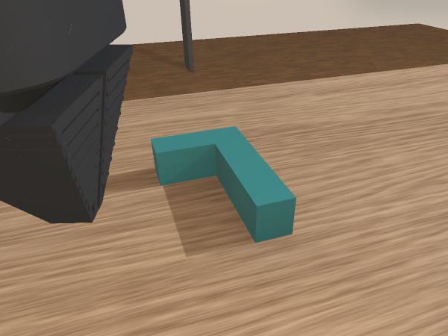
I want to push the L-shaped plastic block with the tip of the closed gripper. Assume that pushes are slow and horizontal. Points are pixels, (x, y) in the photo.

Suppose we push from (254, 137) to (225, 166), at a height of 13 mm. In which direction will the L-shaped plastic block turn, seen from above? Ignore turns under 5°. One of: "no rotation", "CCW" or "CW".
CCW
